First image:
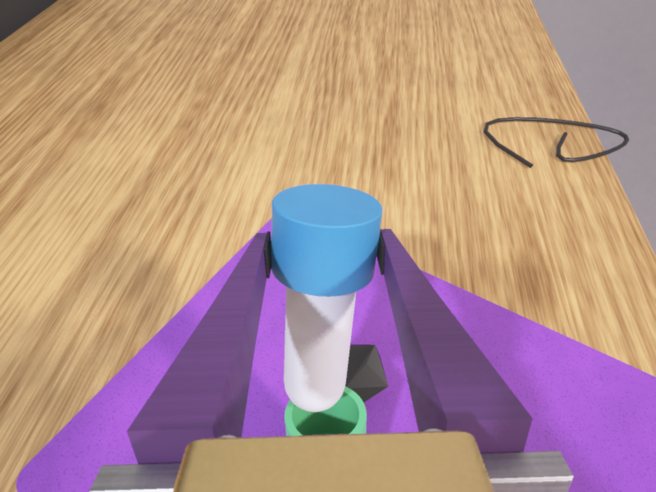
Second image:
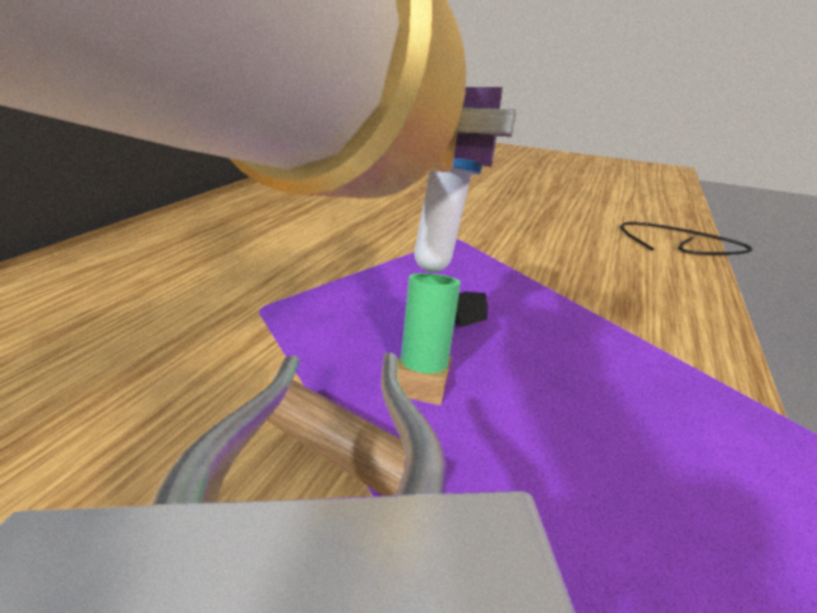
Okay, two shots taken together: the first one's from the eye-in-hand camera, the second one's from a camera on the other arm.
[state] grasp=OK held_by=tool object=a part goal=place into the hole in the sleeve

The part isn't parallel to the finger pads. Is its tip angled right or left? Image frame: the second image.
Left
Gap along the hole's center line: 4.5 mm
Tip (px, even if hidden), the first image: (313, 400)
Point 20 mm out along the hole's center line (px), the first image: (324, 380)
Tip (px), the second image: (429, 271)
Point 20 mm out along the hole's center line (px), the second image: (438, 251)
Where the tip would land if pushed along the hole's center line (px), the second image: (428, 277)
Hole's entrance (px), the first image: (325, 413)
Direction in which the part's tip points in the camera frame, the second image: [-0.19, 0.92, 0.34]
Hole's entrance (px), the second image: (434, 279)
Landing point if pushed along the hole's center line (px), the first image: (313, 407)
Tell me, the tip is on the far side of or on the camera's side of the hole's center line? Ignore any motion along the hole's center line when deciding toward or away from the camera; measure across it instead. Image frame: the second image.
Far side
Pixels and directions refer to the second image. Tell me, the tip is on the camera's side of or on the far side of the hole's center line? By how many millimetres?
Far side, 4.4 mm
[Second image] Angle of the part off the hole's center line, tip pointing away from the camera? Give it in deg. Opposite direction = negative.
1
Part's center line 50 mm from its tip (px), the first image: (319, 311)
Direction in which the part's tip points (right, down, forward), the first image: [-0.06, 0.88, 0.47]
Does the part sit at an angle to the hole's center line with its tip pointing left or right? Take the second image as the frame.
Left
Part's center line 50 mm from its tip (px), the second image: (444, 200)
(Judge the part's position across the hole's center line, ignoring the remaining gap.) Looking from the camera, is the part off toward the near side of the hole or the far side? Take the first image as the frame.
Far side
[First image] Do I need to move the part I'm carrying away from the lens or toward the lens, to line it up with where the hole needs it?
I need to move it toward the lens.
